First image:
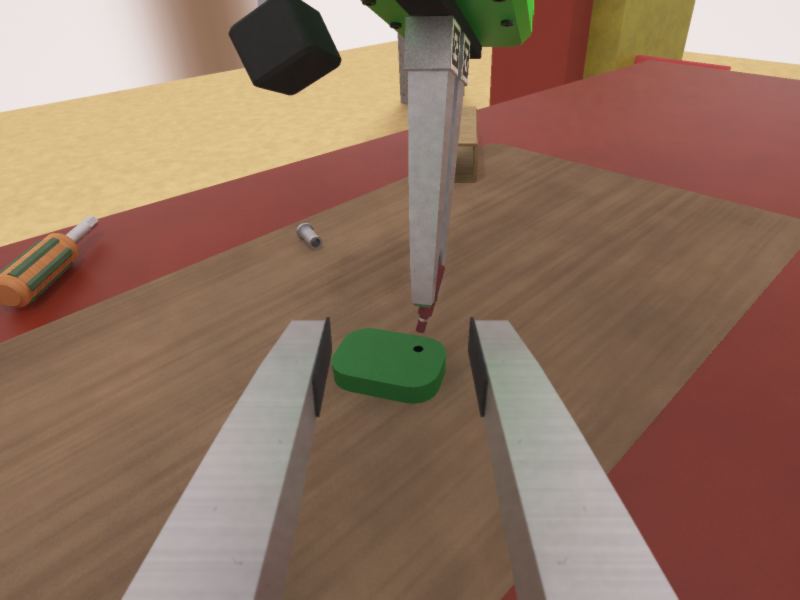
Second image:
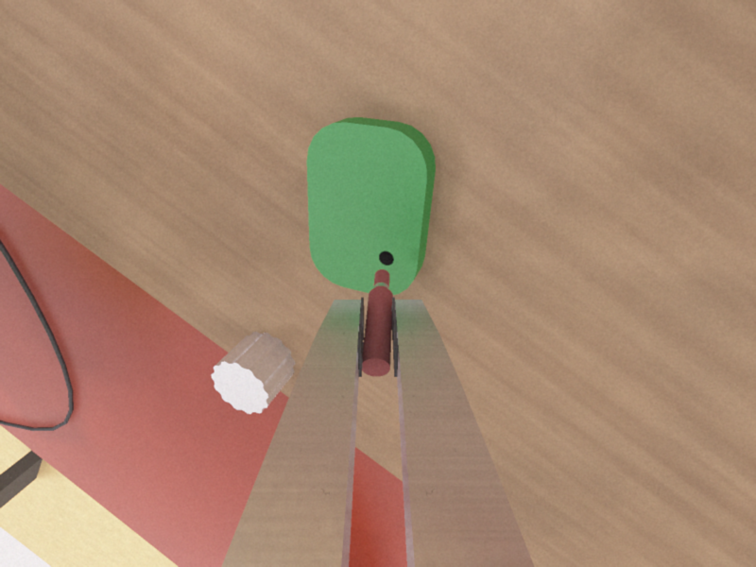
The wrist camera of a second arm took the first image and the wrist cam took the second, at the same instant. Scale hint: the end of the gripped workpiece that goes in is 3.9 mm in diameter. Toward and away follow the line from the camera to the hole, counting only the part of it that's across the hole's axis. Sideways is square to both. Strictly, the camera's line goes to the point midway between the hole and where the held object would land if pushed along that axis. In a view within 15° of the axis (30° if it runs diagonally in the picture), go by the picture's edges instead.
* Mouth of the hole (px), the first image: (418, 348)
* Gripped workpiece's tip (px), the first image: (420, 331)
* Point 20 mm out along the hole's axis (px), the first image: (416, 311)
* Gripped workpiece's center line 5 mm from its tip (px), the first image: (422, 320)
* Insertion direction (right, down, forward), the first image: [0.05, 0.82, 0.56]
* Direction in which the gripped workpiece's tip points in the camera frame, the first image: [-0.23, 0.91, 0.35]
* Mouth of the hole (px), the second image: (386, 258)
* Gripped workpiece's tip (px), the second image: (382, 274)
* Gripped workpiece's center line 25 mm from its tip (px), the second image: (376, 350)
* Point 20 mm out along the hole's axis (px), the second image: (358, 293)
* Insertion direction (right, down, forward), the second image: [0.34, -0.46, 0.82]
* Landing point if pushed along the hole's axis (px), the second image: (392, 261)
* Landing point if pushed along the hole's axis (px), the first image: (420, 346)
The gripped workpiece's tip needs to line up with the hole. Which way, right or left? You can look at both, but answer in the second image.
Left
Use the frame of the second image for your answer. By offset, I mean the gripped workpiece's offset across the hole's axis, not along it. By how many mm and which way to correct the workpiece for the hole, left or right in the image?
1.9 mm left
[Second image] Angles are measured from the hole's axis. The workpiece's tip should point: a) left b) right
b
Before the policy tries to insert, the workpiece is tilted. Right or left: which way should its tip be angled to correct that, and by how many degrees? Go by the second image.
Right, 20.5 degrees
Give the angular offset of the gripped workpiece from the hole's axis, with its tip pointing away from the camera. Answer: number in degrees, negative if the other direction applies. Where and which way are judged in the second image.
-1.5
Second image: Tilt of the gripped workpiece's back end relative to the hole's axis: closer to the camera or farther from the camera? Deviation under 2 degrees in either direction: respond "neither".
neither
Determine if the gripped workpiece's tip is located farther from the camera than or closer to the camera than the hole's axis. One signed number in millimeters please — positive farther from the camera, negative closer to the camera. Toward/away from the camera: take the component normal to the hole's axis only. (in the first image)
+1.6
